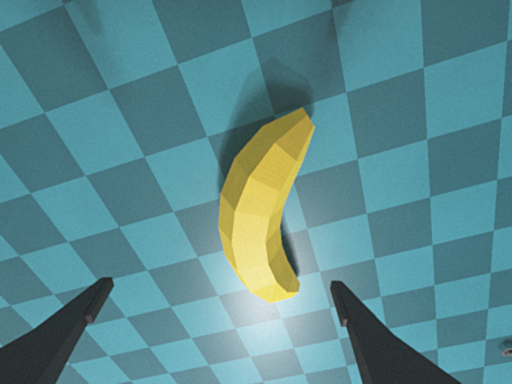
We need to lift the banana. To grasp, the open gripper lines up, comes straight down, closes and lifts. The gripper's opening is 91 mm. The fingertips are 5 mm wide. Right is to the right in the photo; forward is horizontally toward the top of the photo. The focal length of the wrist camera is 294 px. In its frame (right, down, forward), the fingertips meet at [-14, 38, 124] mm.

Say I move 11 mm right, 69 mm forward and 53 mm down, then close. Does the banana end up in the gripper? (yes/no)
no
